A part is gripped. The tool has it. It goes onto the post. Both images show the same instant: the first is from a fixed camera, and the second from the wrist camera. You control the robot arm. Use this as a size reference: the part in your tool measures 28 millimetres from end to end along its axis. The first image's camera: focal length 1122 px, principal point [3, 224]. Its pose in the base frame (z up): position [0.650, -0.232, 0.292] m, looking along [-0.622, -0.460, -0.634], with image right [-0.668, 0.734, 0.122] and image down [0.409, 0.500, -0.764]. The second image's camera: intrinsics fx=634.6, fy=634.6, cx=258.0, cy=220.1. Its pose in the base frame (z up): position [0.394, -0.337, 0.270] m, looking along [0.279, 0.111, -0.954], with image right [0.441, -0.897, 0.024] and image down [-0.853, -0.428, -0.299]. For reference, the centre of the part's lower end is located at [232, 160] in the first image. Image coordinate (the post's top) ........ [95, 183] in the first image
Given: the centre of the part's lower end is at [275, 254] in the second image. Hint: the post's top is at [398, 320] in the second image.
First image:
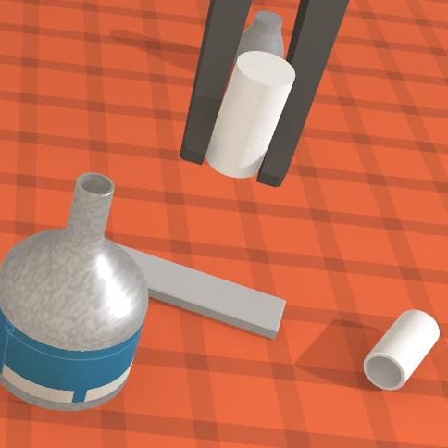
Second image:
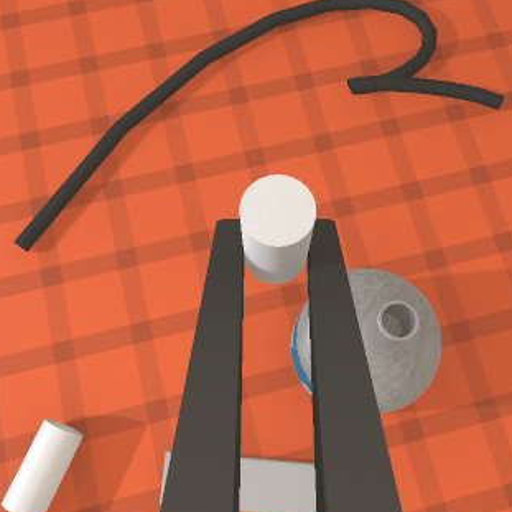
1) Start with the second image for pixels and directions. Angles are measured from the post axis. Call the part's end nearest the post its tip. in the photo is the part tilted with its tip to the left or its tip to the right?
right
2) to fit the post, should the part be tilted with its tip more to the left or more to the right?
left
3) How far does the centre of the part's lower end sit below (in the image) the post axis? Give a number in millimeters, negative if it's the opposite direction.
-10.8
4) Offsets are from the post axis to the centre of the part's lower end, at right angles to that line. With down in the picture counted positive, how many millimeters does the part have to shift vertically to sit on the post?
10.8 mm
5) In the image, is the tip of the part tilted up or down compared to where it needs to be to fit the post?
down
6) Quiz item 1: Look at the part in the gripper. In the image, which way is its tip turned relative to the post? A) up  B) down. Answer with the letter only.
B
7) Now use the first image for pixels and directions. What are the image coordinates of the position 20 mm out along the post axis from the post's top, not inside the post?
[108, 125]
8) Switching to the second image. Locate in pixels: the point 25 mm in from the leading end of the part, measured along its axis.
[277, 216]
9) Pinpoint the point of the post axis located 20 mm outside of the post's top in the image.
[418, 307]
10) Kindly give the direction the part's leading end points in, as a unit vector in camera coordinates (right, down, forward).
[0.01, 0.34, 0.94]
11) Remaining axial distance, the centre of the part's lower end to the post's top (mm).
26.3 mm
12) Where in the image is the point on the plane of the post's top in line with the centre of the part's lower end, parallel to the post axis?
[270, 278]
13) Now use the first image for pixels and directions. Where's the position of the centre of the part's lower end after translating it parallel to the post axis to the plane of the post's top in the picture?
[207, 239]
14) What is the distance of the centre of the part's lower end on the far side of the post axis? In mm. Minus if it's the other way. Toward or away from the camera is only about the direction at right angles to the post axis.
-11.6
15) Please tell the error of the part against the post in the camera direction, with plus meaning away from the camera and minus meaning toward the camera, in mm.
-11.6 mm
